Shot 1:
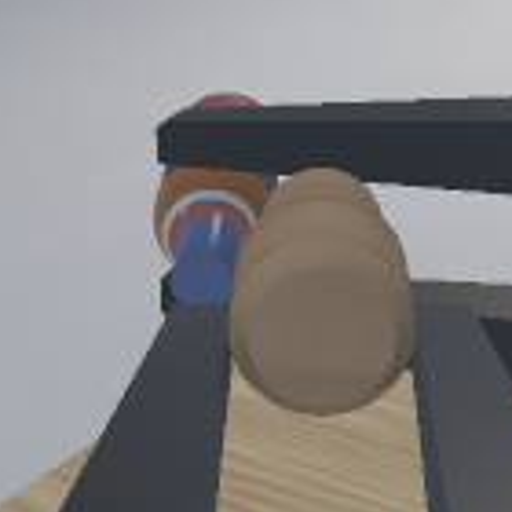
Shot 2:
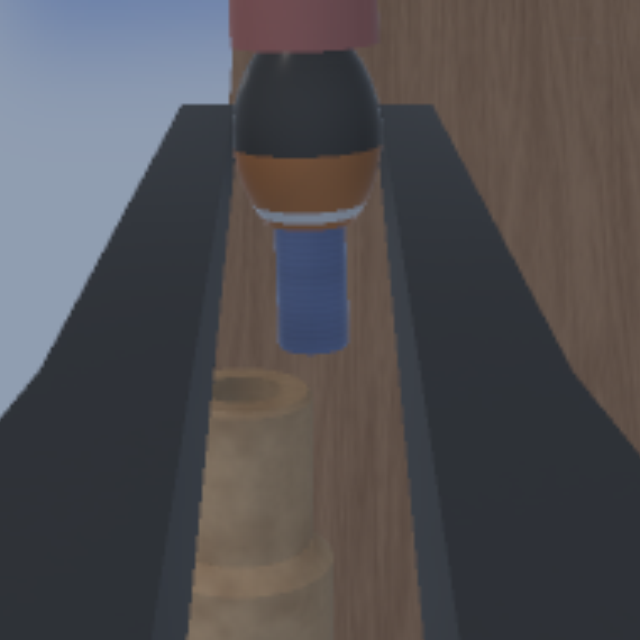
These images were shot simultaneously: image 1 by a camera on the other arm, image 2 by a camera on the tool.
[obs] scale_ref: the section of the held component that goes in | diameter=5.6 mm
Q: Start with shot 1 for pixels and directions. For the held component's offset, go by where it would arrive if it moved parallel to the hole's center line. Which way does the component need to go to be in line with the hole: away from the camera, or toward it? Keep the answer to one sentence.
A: It needs to go toward the camera.

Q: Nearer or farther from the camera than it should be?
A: farther

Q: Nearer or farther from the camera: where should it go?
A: nearer

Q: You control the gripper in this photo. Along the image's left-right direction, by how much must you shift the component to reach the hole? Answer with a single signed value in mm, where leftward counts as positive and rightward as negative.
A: -10 mm

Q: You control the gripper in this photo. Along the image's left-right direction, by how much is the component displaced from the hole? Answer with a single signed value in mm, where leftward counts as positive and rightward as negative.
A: +10 mm

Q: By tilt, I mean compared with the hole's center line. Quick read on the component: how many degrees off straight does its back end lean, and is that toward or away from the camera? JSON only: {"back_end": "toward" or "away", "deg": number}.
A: {"back_end": "toward", "deg": 2}
